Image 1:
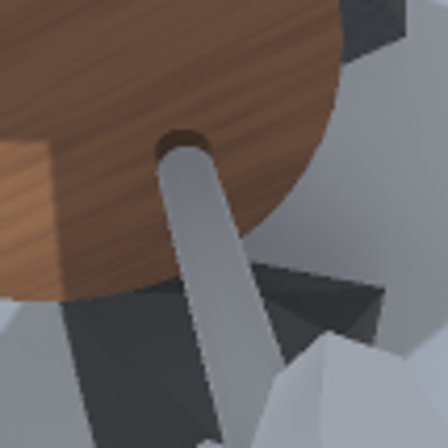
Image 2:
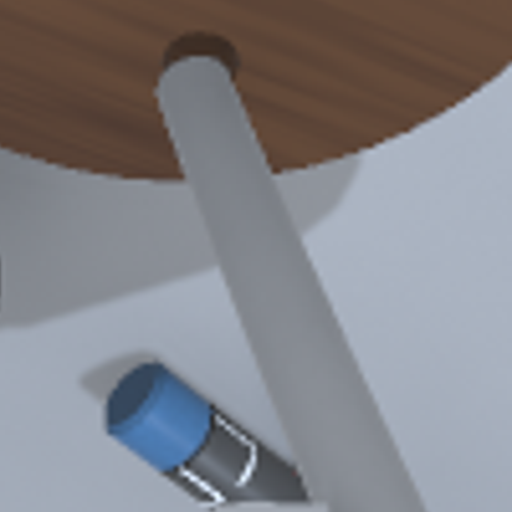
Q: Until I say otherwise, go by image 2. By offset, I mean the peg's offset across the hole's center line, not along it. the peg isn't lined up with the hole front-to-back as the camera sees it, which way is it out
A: back, away from the camera
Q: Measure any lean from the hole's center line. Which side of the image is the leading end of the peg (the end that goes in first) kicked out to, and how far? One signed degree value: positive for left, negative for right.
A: 14°
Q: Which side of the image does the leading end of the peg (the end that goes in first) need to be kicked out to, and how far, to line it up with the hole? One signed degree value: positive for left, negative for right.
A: -14°
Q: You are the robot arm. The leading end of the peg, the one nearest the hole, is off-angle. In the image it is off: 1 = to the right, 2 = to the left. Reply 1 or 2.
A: 2
